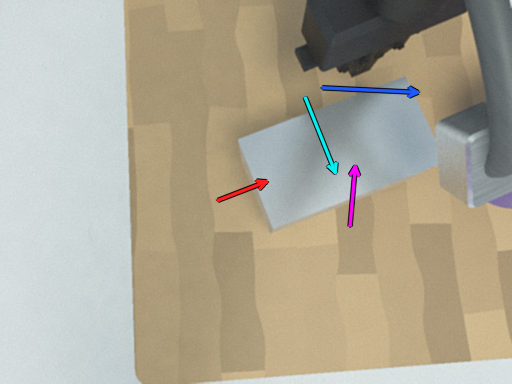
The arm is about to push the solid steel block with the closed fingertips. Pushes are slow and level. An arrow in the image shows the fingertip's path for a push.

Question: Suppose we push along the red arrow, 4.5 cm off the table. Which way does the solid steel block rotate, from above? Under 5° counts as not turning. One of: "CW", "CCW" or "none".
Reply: none
